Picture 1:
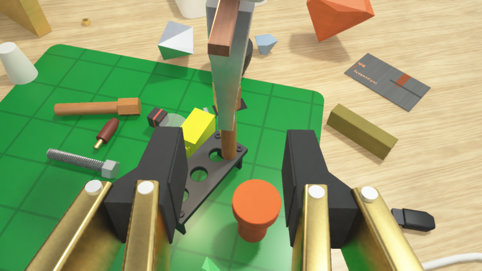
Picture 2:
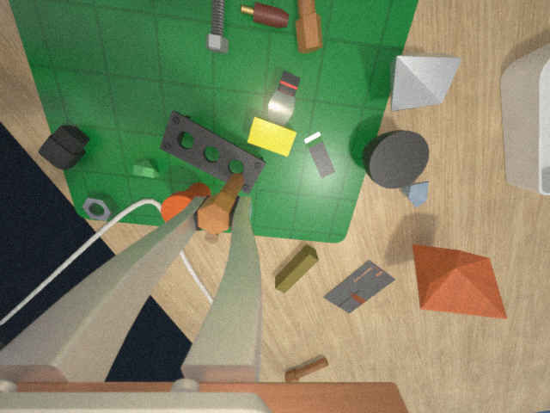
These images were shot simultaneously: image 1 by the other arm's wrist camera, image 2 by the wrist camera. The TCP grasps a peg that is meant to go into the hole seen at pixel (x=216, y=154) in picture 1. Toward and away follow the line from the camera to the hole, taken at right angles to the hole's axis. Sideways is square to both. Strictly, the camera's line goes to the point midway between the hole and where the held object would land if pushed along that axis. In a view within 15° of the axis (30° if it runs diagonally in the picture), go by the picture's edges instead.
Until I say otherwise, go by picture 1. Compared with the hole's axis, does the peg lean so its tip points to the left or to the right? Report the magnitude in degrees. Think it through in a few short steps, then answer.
Tip at x=229, y=154
30 mm back along its center line: x=228, y=133
If it were straight, that would be at x=229, y=133
The difference has a component of 1.2 px to the left
At about 1.27 px/mm, that's 1.2 / 1.27 = 0.9 mm
Its back end leans asin(0.9 / 30) = 2° that way, so its tip points to the right
Final answer: Right, 2°
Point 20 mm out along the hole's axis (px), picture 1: x=216, y=141
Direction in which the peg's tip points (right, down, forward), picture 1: [-0.01, 0.60, 0.80]
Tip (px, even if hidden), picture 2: x=237, y=179
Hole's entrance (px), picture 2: x=235, y=167
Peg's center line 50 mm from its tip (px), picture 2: x=226, y=198
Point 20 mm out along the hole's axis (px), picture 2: x=231, y=173
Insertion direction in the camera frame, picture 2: [0.00, -0.42, 0.91]
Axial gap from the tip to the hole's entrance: 0.7 mm
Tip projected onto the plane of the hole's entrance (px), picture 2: x=237, y=179
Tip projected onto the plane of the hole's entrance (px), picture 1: x=229, y=155
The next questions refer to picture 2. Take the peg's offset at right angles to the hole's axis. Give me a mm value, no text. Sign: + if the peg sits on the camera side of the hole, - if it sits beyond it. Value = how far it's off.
-8.3
